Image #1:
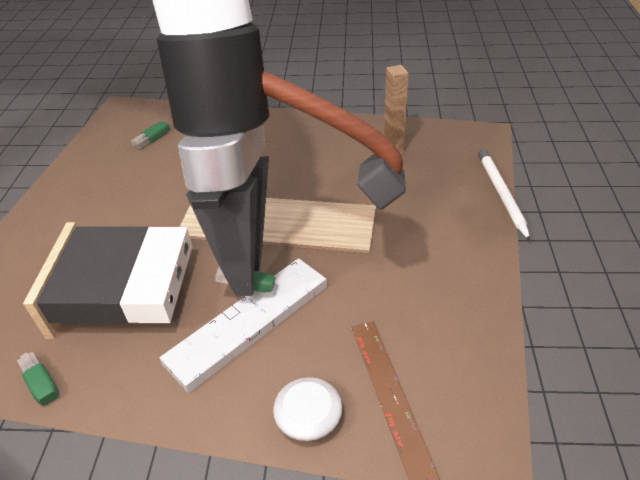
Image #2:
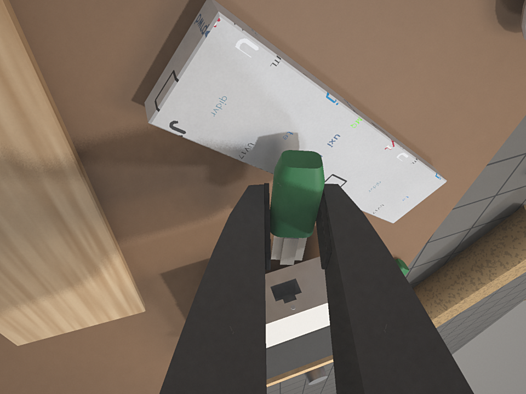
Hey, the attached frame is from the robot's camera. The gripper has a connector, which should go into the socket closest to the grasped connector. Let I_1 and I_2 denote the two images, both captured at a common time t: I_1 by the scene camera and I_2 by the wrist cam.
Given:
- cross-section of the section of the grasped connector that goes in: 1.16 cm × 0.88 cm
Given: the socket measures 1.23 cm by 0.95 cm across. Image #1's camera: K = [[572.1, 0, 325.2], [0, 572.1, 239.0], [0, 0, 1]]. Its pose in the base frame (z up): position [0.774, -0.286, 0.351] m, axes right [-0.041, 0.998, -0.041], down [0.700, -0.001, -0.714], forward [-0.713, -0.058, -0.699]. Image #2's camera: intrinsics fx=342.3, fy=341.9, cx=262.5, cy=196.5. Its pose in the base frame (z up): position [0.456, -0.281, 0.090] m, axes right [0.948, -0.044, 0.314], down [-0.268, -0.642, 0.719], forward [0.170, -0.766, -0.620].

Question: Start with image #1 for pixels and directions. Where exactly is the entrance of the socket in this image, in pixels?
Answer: [179, 273]

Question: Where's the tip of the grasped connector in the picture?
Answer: [217, 274]

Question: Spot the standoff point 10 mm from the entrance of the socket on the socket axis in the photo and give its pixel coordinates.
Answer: [191, 273]

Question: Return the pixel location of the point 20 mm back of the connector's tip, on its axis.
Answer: [242, 278]

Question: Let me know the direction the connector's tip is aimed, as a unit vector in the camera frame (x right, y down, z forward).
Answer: [-0.98, -0.17, 0.09]

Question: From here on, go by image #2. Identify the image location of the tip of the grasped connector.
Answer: [285, 253]

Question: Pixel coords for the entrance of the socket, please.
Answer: [285, 289]

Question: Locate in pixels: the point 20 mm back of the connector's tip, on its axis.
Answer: [292, 216]

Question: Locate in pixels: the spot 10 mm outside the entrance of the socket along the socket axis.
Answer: [286, 279]

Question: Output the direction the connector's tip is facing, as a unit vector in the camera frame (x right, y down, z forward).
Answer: [-0.06, 0.74, 0.67]

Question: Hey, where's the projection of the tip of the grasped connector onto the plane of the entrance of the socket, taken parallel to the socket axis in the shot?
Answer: [285, 288]

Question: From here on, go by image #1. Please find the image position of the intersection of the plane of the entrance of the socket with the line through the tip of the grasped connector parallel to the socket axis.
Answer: [179, 274]

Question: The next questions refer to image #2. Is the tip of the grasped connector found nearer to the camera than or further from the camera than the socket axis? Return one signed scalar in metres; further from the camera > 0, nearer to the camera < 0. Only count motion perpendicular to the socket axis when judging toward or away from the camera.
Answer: +0.0008

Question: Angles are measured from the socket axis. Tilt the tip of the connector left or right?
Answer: Right

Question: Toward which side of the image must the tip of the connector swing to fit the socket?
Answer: Right

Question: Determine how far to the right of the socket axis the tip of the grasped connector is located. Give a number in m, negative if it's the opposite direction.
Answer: -0.0002

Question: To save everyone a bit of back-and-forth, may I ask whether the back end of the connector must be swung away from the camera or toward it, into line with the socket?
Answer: Toward

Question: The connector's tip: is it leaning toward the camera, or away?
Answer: toward

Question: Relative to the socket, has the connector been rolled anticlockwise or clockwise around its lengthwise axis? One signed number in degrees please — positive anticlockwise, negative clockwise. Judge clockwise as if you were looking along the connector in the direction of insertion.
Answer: -18

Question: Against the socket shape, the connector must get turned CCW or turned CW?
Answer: CCW
